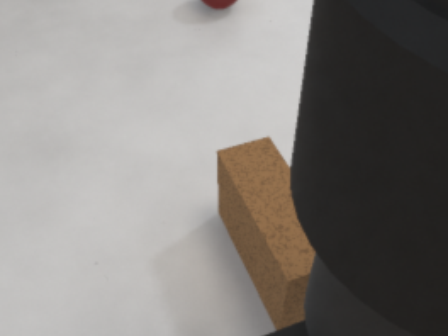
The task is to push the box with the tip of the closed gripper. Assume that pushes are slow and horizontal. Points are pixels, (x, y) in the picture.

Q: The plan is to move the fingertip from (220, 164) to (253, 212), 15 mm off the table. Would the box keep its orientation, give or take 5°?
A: Yes.
